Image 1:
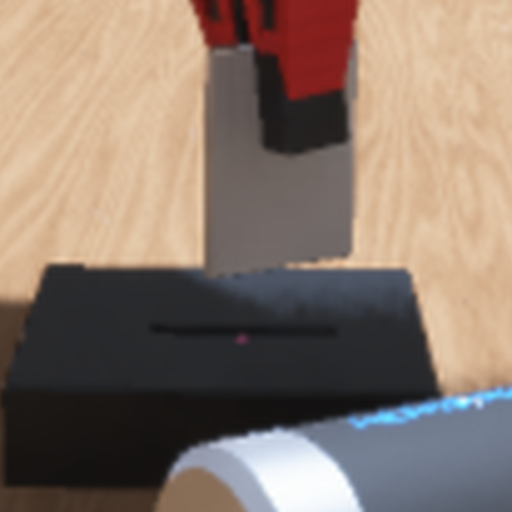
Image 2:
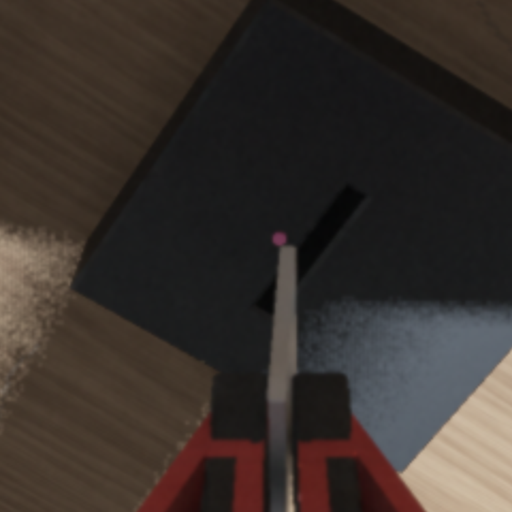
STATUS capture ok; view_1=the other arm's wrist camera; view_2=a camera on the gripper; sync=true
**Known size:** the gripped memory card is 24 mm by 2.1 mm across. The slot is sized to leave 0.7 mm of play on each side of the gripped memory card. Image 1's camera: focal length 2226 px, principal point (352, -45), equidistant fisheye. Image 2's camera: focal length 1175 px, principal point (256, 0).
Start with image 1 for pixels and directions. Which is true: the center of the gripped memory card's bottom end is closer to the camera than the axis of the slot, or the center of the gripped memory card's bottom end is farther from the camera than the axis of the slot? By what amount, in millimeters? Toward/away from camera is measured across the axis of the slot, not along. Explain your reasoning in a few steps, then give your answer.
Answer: Image 1: leading end at (279, 266), slot at (242, 330)
Image 2: leading end at (288, 318), slot at (308, 254)
Let g be the gap along the axis, d the offset away from image 1's camera, and s the offset to the right in image 1
s ≈ 5.2 mm
In image 1 it looks 9.1 mm out along the axis: 0.96 g + 0.29 d = 9.1
In image 2 it looks -2.5 mm across the axis (right is positive): 0.86 d - 0.52 s = -2.5
Solving: g = 9.4 mm, d = 0.2 mm
Final answer: farther, 0.2 mm
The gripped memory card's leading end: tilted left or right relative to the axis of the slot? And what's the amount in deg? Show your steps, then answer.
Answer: Leading end at (279, 266)
10 mm back along its center line: (280, 197)
If it were straight, that would be at (280, 197)
The difference has a component of 0.0 px left
At about 7.13 px/mm, that's 0.0 / 7.13 = 0.0 mm
Its rear end leans asin(0.0 / 10) = 0° that way
Final answer: 0°
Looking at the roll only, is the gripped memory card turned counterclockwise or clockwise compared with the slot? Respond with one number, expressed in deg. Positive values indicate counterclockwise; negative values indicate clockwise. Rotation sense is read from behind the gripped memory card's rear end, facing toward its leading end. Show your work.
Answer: Across its leading end, its midline runs from (207, 277) to (349, 255)
Matched to the slot, that would run from (194, 265) to (364, 267)
So it's rolled about 33° counterclockwise
Final answer: 33
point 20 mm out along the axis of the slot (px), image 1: (243, 193)
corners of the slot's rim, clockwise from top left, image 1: (153, 325), (331, 327), (331, 334), (152, 332)
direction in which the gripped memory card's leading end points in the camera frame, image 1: [-0.02, 0.99, 0.12]
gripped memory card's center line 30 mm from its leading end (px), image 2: (278, 471)
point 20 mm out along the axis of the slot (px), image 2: (305, 338)
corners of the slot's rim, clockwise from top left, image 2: (346, 187), (366, 199), (273, 318), (254, 308)
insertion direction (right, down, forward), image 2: [0.07, -0.35, 0.93]
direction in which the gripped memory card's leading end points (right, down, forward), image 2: [0.07, -0.35, 0.93]
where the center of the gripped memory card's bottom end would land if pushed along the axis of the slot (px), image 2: (291, 280)
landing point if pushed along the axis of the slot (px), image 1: (279, 330)
